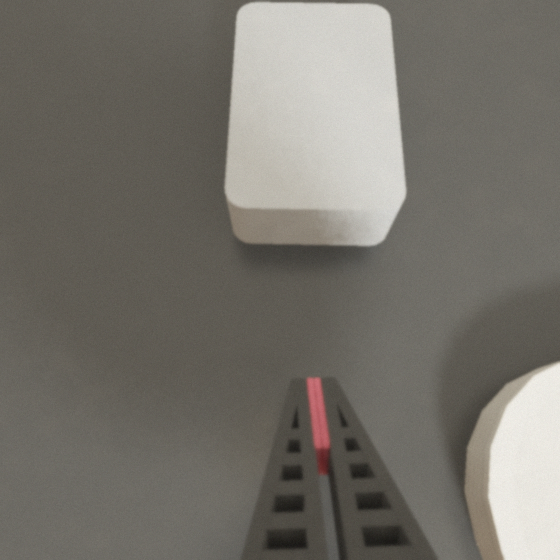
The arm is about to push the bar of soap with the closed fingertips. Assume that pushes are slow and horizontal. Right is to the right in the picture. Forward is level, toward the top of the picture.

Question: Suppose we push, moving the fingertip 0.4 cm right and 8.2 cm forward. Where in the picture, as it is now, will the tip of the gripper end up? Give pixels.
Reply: [317, 149]

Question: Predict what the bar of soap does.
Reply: It slides along with almost no turn.

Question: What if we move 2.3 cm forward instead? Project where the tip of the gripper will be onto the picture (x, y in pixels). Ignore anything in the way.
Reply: [311, 311]

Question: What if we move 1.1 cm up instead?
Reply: [316, 386]
